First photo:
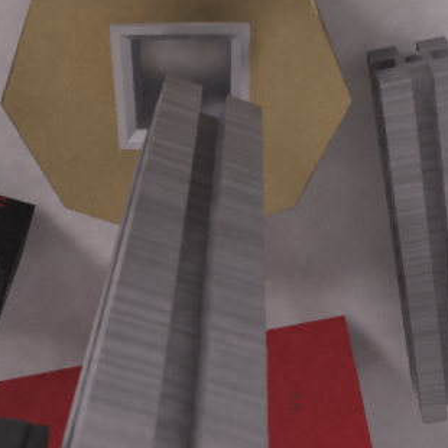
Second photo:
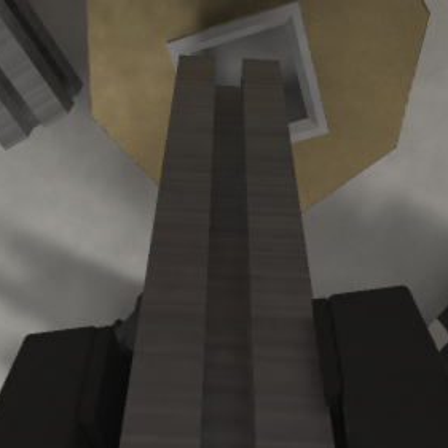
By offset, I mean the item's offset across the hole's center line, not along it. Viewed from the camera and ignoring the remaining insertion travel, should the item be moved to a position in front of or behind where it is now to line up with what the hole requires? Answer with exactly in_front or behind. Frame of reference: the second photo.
behind
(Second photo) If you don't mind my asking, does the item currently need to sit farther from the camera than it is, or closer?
farther
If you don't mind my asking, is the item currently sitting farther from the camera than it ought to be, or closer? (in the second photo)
closer
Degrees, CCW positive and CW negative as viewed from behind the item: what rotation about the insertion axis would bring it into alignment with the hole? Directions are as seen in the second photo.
20°
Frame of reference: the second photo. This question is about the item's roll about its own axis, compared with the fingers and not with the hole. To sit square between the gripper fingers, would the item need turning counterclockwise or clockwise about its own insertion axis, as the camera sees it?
Counterclockwise
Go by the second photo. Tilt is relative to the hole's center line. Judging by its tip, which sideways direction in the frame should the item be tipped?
Right
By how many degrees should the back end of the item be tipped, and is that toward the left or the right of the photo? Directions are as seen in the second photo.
2°, toward the left.
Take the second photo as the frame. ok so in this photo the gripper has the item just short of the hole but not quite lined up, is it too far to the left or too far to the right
too far to the left
